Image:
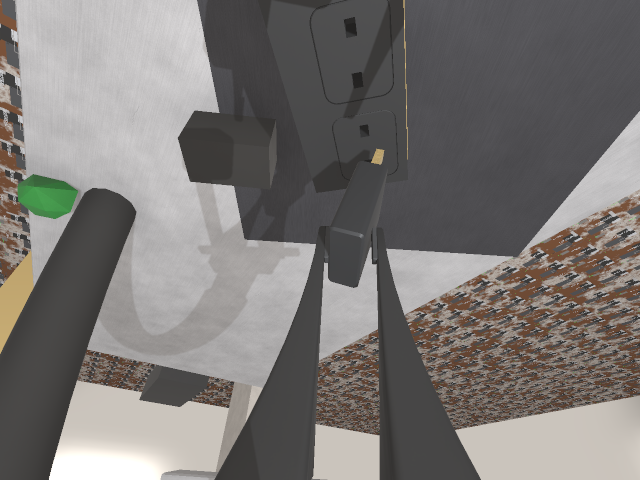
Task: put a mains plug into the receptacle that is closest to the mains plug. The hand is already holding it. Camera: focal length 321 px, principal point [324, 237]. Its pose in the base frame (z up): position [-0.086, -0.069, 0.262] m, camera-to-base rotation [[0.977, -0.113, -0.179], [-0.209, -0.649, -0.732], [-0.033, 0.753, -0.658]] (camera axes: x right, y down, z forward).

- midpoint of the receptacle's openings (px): [366, 148]
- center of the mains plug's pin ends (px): [377, 171]
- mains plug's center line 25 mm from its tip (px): [366, 200]
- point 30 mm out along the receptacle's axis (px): [369, 183]
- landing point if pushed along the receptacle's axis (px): [375, 157]
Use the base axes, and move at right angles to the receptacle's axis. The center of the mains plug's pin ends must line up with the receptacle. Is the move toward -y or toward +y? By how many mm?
+y, 6.9 mm
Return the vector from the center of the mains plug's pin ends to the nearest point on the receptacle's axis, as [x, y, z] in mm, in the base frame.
[-4.3, 6.9, 0.0]
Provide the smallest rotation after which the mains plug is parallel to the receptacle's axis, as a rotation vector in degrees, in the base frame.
[3, 16, 0]
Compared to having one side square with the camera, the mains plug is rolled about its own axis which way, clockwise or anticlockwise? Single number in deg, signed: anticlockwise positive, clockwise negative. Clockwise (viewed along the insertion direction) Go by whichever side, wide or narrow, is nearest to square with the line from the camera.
9
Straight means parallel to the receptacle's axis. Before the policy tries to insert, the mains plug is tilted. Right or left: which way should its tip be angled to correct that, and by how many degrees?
Left, 16 degrees
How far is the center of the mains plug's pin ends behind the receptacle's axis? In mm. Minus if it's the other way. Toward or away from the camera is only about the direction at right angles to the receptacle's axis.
6.8
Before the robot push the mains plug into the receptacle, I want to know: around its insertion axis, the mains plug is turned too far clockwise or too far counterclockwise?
Too far clockwise
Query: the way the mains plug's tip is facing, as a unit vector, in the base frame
[0.28, -0.05, -0.96]
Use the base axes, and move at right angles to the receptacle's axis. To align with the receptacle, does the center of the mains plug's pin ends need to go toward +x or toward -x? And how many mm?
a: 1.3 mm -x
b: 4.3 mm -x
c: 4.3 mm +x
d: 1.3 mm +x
b
